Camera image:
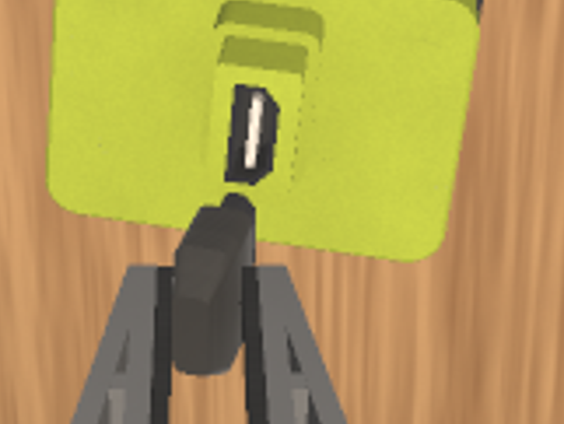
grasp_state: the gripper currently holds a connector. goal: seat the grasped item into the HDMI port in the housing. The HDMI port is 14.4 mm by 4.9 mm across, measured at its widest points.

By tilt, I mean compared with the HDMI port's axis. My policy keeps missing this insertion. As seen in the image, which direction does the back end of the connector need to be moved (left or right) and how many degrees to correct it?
Right, 9 degrees
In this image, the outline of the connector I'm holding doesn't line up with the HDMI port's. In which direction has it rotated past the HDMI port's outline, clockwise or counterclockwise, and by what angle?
Counterclockwise, 5°.
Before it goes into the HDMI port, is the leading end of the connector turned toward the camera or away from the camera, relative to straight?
toward
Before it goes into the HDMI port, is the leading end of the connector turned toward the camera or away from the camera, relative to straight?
toward
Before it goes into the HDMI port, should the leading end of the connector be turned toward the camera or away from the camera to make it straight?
away
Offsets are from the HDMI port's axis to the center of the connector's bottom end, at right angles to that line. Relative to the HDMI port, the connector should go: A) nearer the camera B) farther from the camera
A
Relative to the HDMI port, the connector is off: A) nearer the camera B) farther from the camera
B
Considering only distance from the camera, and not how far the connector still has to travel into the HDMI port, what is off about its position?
It is too far from the camera
